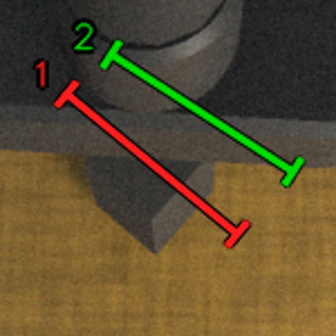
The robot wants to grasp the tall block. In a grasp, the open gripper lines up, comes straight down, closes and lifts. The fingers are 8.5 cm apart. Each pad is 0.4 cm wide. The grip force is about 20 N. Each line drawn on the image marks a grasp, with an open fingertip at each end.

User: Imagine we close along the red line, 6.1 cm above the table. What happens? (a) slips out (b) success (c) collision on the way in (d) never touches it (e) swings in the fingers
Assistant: b
